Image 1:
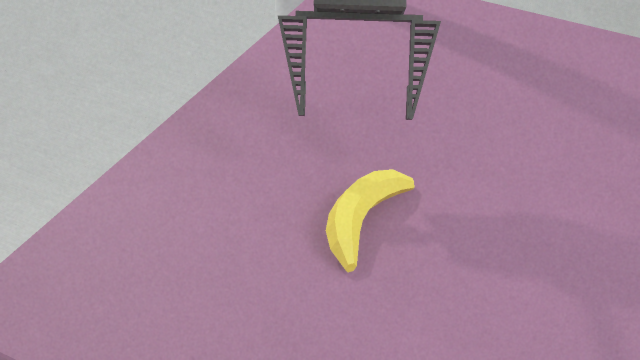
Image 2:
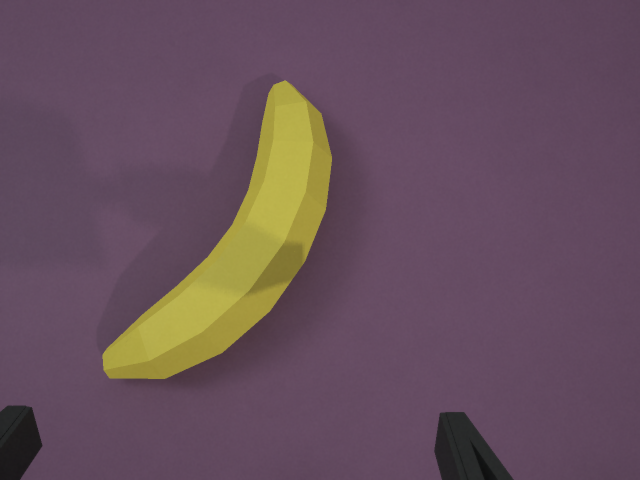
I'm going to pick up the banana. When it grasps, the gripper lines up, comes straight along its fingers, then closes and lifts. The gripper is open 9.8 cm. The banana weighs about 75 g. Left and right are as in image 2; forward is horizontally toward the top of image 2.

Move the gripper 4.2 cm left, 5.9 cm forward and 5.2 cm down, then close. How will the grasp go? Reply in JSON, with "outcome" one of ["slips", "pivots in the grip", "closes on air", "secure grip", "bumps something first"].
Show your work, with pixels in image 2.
Open fingertips: [26, 248] and [284, 253]
Their height above the table: 1.8 cm
Way in: a finger hits the banana at [284, 245].
Answer: {"outcome": "bumps something first"}
